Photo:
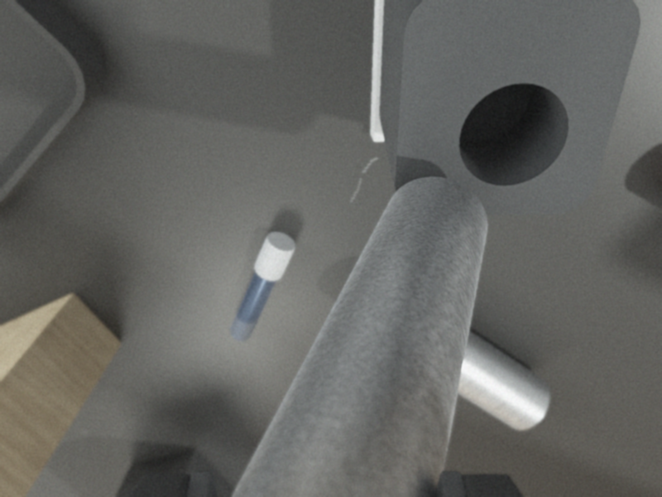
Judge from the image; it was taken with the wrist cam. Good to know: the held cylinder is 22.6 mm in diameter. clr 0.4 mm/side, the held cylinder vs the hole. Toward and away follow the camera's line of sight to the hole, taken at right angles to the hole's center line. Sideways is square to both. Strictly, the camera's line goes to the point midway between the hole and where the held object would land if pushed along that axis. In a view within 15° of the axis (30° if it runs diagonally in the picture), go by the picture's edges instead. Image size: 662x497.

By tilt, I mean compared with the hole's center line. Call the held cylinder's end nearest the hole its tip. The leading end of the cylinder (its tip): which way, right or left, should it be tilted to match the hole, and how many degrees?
Left, 15°
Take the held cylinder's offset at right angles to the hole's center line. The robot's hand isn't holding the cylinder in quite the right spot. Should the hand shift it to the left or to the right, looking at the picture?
It should shift it to the right.
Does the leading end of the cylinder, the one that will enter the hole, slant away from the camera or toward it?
away
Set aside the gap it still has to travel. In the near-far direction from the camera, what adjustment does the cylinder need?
Move it nearer the camera.
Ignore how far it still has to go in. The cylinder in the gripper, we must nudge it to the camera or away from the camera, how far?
To the camera, 6.5 mm.
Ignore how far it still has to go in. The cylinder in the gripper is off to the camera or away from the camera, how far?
Away from the camera, 6.5 mm.
